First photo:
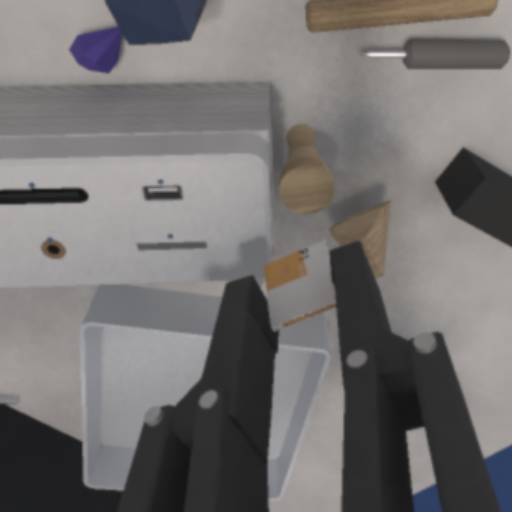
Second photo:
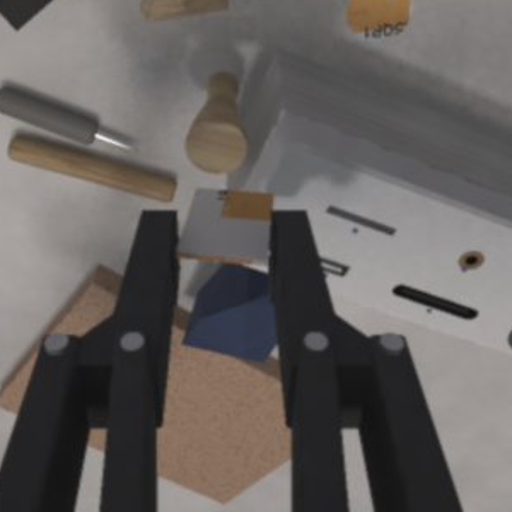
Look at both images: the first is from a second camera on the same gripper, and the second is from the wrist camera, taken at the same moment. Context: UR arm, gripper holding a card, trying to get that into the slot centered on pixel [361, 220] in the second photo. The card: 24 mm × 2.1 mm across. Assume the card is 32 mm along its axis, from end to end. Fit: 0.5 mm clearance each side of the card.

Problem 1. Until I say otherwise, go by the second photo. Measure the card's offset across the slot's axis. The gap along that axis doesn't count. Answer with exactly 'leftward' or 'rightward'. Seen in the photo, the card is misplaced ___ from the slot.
leftward
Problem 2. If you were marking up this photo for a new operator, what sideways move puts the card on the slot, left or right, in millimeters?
Right, 39 mm
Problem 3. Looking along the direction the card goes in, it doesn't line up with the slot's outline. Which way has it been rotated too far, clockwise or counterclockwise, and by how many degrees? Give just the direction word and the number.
counterclockwise 22
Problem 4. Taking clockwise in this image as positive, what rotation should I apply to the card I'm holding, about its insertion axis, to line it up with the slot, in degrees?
+22°
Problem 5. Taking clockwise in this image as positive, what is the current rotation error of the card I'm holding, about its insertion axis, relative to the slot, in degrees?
-22°
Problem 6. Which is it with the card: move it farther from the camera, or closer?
Move it farther from the camera, 22 mm.
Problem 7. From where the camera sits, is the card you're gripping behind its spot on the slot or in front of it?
In front
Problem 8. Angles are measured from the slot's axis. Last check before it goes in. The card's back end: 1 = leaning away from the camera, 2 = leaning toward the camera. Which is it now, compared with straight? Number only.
2
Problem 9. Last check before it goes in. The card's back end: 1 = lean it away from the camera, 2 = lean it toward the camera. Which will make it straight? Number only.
1
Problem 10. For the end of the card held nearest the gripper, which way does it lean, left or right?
left
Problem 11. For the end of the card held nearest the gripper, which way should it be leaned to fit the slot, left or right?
right
